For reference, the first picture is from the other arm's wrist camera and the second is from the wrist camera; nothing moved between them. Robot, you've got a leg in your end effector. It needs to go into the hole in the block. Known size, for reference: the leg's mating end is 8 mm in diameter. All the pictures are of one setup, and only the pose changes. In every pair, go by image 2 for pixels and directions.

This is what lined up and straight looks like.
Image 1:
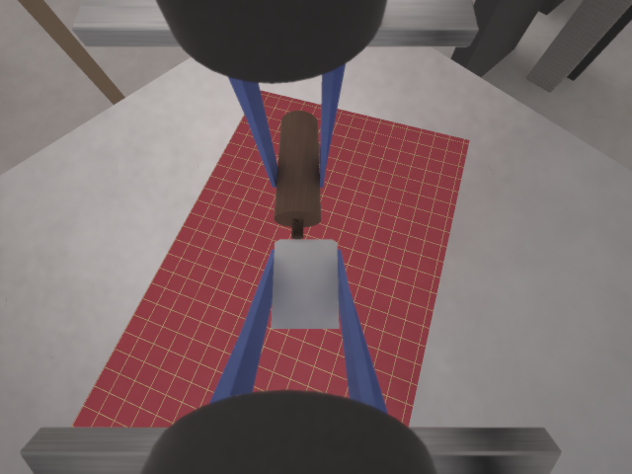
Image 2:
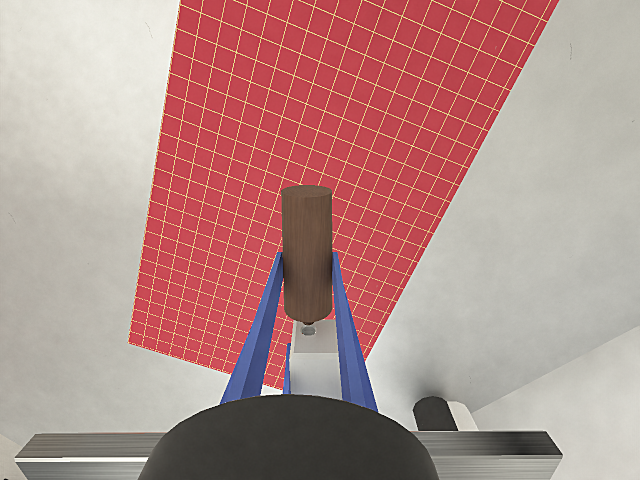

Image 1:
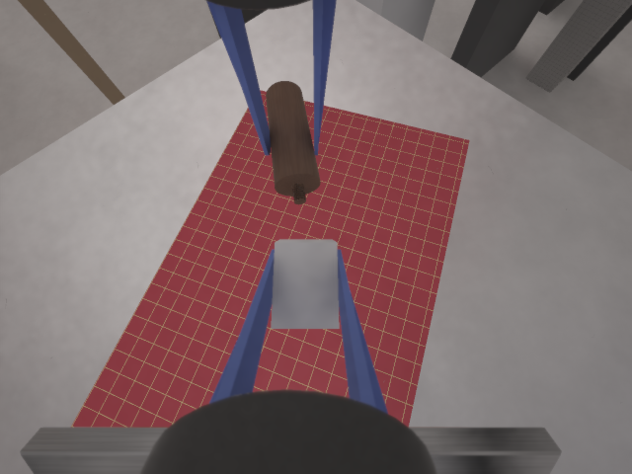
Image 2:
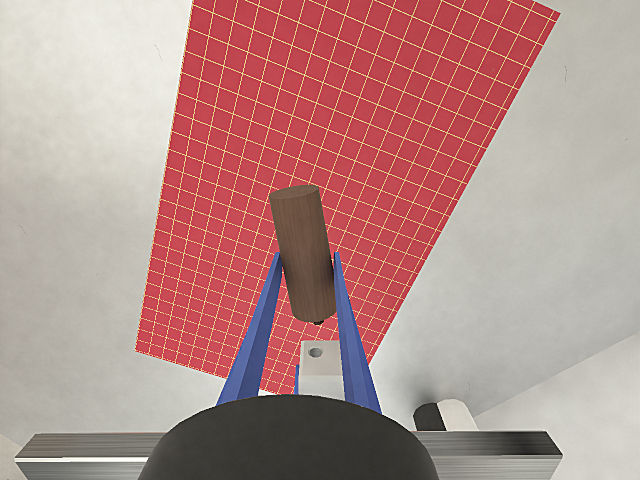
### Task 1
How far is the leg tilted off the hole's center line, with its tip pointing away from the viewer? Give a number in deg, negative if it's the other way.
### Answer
-0.5

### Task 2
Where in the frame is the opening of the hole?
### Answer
[315, 351]

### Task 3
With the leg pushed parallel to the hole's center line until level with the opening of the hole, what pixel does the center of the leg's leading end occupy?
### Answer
[318, 355]

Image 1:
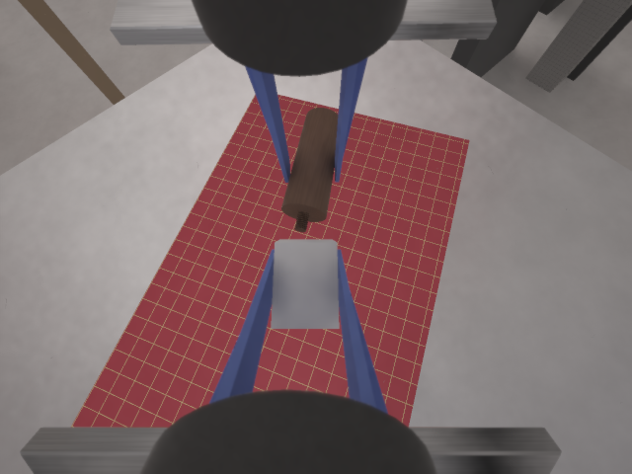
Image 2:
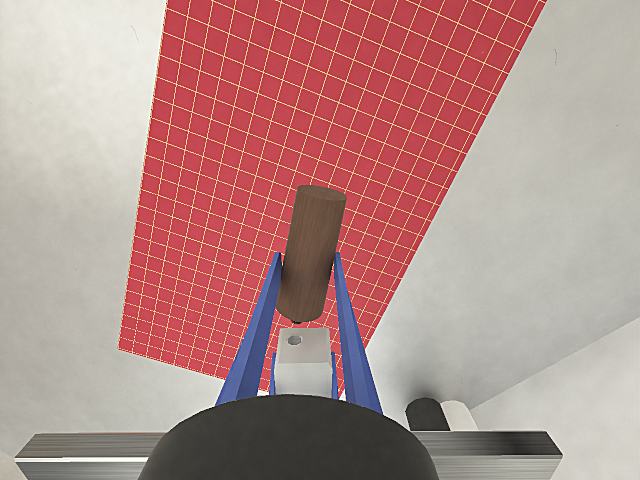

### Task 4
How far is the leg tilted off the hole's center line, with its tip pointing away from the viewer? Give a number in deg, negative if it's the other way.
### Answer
+1.2

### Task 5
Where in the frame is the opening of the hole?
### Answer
[294, 339]

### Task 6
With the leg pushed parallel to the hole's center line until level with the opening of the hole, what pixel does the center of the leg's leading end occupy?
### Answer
[297, 335]

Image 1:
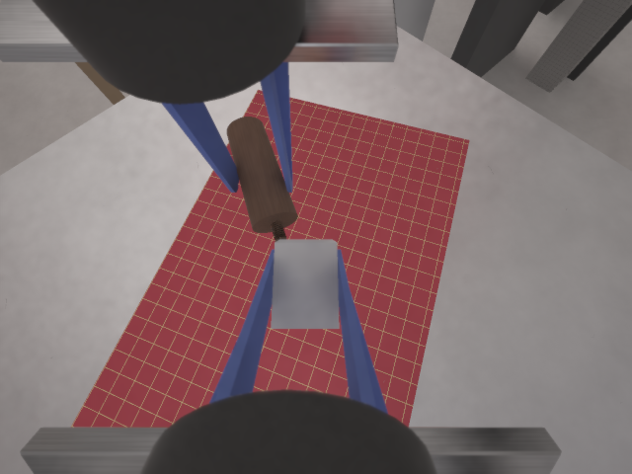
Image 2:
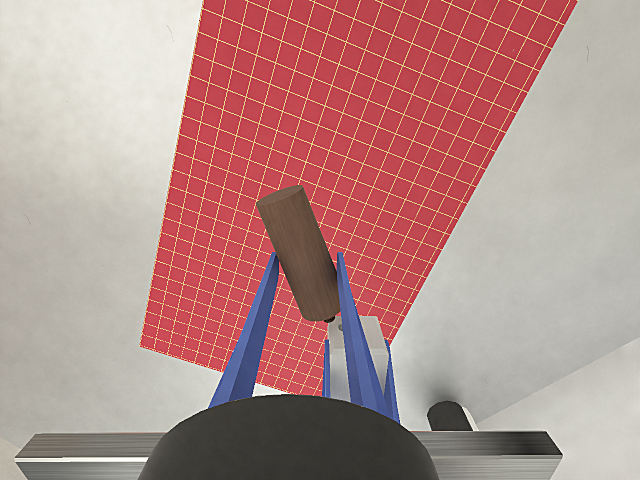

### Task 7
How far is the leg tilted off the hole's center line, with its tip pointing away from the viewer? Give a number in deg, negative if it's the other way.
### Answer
+2.6

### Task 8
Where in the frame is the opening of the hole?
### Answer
[345, 326]

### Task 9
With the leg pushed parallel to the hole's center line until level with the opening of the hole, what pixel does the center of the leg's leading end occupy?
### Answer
[329, 325]

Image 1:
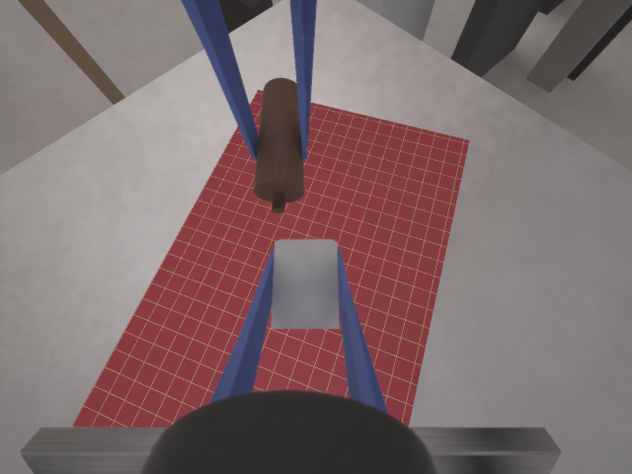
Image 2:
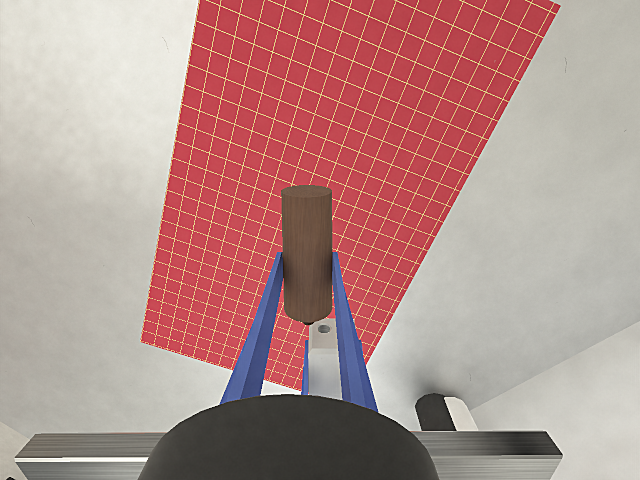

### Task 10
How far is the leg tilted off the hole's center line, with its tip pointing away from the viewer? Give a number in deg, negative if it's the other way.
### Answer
0.0

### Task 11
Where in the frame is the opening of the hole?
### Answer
[324, 327]

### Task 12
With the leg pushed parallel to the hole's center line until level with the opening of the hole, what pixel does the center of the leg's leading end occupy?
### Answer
[308, 343]

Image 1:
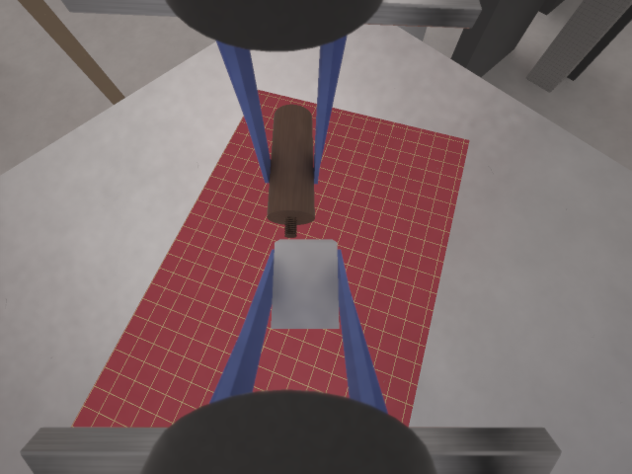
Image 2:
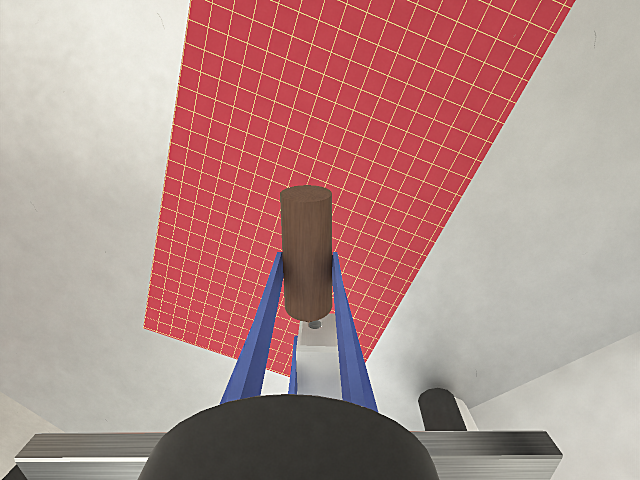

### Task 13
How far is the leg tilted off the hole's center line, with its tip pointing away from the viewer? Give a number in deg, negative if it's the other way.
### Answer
+2.4

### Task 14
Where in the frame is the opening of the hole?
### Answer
[315, 323]

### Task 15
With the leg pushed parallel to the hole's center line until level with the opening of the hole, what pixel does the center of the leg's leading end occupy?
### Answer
[309, 326]
